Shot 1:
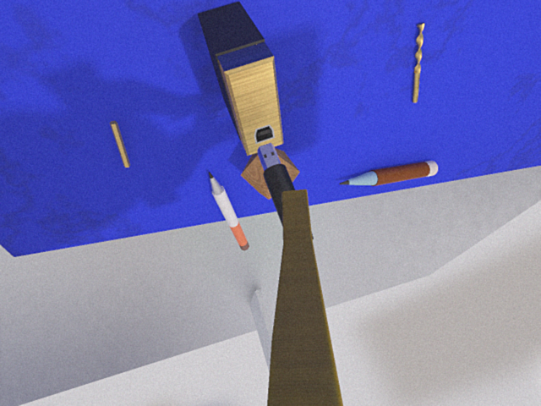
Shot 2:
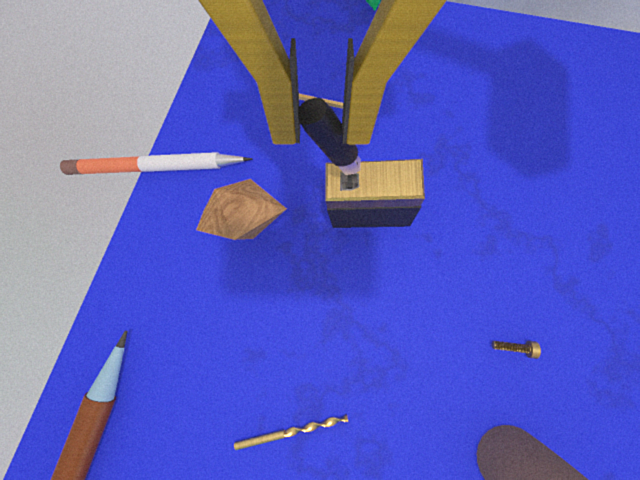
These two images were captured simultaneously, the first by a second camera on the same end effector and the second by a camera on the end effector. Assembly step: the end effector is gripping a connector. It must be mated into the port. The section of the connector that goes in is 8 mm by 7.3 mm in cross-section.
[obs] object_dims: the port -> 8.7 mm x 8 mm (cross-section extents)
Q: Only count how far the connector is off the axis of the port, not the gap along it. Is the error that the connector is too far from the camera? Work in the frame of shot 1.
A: No

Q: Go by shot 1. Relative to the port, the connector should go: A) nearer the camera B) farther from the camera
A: B

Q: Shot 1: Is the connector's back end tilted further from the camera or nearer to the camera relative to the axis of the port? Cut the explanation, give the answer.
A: Further

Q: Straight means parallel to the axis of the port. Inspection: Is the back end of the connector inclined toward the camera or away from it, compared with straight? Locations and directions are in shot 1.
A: The back end is inclined 16° away from the camera.
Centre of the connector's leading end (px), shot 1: (265, 148)
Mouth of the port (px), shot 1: (264, 133)
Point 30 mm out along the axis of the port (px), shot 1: (285, 178)
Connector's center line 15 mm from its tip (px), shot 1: (276, 176)
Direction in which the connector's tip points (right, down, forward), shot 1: [-0.34, -0.90, 0.29]
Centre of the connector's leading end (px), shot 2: (353, 166)
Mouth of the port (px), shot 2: (349, 180)
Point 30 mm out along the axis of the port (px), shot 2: (347, 153)
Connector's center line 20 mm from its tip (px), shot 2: (338, 146)
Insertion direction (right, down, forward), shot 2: [0.12, 0.21, 0.97]
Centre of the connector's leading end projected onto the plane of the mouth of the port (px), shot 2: (353, 175)
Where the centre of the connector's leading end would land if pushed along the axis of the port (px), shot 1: (258, 132)

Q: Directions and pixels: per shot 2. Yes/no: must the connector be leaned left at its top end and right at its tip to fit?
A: no
